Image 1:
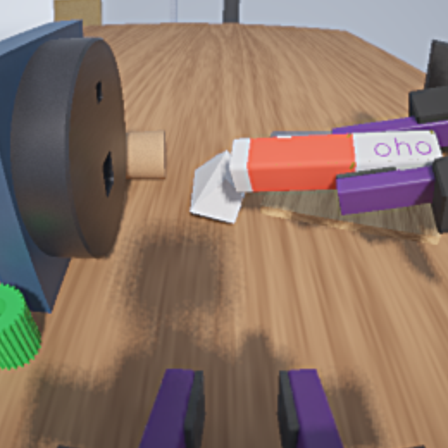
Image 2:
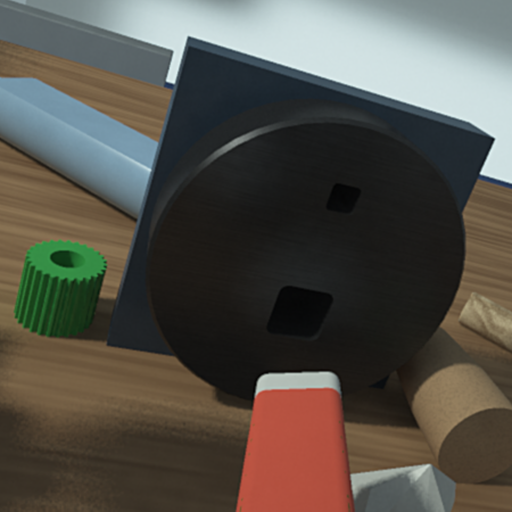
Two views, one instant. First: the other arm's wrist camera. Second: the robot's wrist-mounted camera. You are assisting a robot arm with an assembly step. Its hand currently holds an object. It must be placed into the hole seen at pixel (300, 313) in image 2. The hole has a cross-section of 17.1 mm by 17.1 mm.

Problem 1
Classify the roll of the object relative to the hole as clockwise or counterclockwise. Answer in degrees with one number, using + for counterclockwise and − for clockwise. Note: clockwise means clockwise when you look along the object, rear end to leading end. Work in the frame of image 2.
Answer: 20
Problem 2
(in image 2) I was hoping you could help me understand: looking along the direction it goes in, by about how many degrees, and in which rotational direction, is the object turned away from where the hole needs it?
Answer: 20° counterclockwise
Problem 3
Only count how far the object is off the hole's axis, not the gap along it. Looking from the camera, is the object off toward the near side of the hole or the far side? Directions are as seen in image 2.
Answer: Near side
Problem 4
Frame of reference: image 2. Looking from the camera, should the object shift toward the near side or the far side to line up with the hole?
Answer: Far side
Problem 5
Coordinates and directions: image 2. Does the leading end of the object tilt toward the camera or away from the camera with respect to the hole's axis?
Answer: away
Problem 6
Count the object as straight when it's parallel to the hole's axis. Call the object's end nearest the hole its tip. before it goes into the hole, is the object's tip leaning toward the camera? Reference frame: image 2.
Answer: no
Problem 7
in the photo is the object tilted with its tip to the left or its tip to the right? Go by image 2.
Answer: right
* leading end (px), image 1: [235, 165]
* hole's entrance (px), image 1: [108, 173]
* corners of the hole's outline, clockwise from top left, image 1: [110, 148], [114, 180], [107, 200], [101, 165]
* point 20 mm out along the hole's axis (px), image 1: [152, 173]
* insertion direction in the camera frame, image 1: [-1.00, 0.01, -0.10]
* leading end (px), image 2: [299, 411]
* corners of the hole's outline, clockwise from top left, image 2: [281, 283], [336, 294], [317, 342], [263, 332]
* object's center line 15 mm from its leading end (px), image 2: [298, 457]
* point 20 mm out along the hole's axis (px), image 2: [314, 357]
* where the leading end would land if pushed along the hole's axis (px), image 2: [263, 269]
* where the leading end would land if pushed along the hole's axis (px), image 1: [97, 166]
